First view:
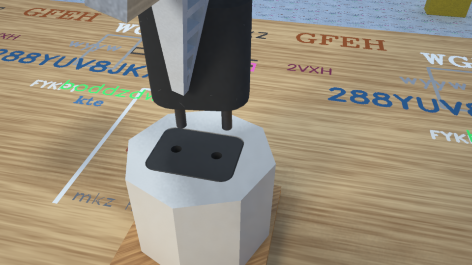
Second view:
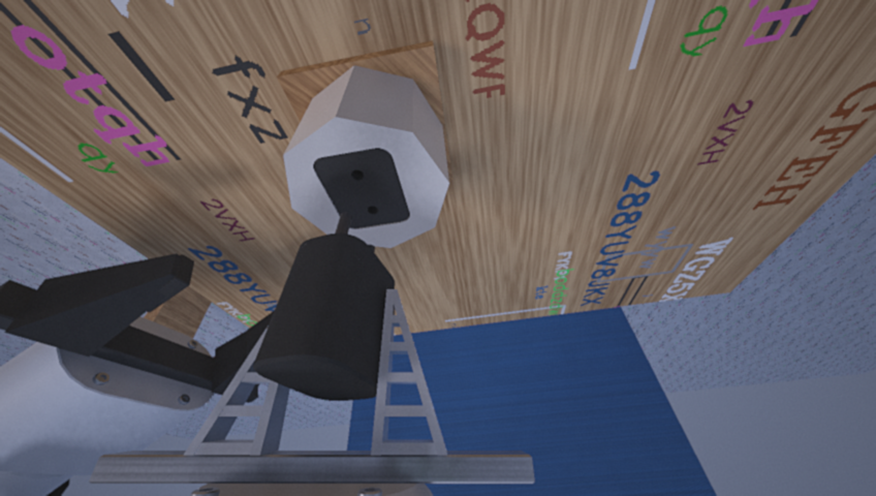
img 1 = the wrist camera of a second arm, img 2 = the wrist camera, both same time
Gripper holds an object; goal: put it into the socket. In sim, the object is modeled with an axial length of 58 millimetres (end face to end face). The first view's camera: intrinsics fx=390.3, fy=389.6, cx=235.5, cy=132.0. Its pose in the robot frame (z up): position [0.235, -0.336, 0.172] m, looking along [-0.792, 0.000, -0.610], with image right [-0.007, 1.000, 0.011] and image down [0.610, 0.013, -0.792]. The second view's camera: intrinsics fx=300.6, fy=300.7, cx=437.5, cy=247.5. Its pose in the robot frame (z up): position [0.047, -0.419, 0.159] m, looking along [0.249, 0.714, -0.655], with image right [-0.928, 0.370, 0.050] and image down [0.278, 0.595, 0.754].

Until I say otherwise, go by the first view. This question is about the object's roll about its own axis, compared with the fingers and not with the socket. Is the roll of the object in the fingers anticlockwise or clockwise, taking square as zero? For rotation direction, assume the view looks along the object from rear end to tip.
Anticlockwise
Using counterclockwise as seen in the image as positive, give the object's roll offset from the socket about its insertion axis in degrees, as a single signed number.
9
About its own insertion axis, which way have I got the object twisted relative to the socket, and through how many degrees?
Counterclockwise, through 9 degrees.
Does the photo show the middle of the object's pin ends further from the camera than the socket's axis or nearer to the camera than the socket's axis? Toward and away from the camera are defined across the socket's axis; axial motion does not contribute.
Nearer
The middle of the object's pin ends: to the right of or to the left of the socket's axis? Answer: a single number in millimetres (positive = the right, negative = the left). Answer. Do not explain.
+4.1
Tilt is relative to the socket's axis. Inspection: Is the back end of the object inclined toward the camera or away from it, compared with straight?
The back end is inclined 3° toward the camera.
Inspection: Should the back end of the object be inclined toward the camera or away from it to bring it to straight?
The back end should be inclined 3° away from the camera.
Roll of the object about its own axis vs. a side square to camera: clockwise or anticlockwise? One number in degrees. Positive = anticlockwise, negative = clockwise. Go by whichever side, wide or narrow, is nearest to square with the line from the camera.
-10
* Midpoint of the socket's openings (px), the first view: [196, 152]
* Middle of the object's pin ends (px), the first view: [204, 127]
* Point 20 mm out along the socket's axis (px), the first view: [193, 116]
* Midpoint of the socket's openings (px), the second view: [365, 193]
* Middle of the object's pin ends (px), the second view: [359, 232]
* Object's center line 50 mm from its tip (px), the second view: [330, 356]
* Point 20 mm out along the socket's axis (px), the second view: [360, 227]
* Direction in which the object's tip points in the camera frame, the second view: [0.00, -0.76, 0.65]
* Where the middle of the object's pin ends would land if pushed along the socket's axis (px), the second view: [363, 203]
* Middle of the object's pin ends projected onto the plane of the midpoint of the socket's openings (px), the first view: [205, 157]
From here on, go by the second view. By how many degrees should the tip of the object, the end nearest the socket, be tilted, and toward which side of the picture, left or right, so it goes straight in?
3° to the left
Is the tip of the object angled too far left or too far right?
Too far right
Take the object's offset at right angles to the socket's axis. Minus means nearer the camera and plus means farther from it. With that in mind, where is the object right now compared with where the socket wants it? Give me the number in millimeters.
+5.9 mm
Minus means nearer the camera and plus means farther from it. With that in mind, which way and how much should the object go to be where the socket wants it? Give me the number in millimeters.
-5.9 mm
